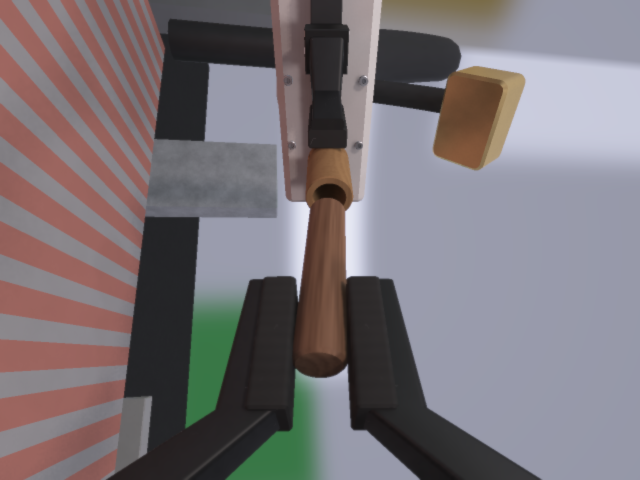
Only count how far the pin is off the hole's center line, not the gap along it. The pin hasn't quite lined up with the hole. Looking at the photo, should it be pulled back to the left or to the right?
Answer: It should be pulled back to the right.

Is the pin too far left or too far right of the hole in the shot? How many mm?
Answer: Left, 0.7 mm

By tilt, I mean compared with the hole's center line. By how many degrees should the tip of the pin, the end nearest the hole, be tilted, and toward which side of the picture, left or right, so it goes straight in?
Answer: 3° to the left

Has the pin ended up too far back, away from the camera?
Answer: No

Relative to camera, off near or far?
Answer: Near

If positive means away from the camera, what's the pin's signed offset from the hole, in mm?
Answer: -1.3 mm
